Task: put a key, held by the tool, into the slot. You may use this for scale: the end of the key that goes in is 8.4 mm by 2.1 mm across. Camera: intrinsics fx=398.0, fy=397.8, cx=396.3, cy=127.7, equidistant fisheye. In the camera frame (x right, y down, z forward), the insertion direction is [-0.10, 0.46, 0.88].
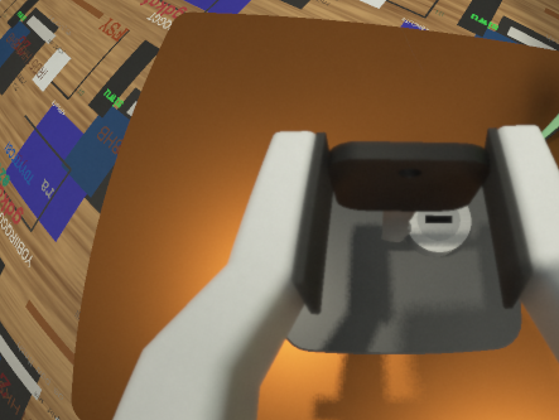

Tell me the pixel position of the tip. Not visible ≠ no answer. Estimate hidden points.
(395, 238)

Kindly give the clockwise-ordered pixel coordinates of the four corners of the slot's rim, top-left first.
(425, 215), (452, 215), (452, 223), (425, 223)

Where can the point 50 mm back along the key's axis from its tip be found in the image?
(407, 177)

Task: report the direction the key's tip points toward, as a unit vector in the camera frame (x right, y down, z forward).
[-0.04, 0.48, 0.87]

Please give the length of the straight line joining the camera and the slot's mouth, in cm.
13.1 cm

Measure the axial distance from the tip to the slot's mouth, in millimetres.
6.7 mm

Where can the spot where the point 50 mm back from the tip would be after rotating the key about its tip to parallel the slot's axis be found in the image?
(421, 183)

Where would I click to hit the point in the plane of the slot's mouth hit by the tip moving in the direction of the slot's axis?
(394, 242)

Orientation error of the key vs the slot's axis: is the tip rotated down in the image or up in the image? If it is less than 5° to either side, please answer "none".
none

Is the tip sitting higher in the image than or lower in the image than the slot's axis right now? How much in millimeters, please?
Lower, 8.0 mm

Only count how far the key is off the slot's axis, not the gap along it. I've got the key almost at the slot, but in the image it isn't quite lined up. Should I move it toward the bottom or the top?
top

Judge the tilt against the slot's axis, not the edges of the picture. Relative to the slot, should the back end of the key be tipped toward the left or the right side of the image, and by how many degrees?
Toward the right side, 3 degrees

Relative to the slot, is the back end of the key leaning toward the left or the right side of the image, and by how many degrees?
Toward the left side, 3 degrees

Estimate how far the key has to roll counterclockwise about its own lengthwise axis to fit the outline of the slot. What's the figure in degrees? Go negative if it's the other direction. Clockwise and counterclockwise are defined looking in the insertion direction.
0
